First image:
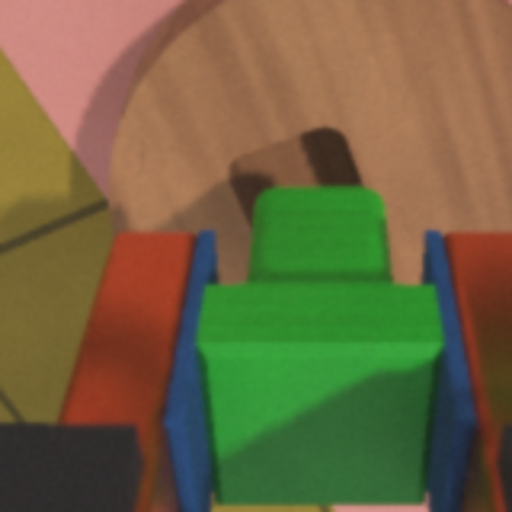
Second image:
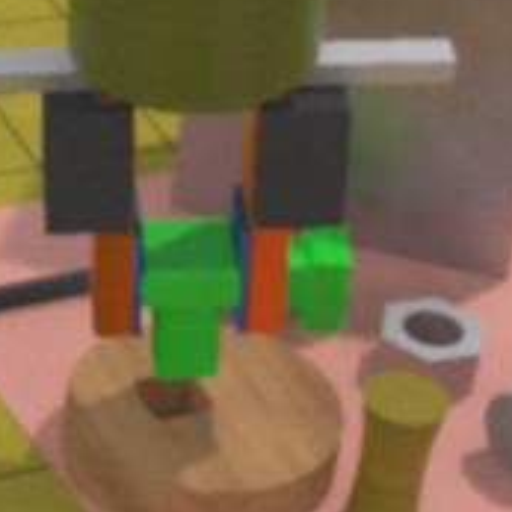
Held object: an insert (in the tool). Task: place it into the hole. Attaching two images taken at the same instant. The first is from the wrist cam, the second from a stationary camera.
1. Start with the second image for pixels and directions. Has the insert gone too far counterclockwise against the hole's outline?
No
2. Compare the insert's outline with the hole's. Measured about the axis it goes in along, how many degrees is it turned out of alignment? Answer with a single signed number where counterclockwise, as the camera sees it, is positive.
-19 degrees
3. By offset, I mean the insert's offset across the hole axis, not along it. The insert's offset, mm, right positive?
1.6 mm
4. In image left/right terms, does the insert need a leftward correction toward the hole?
Yes
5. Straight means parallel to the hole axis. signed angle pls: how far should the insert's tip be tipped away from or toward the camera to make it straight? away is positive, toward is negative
-3°
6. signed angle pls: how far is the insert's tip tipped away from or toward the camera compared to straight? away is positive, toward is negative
+3°
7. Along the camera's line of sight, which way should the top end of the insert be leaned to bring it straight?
Away from the camera
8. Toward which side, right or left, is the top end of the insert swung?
left
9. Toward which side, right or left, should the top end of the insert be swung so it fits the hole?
right
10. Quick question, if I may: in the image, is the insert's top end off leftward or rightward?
It is off 5° leftward.
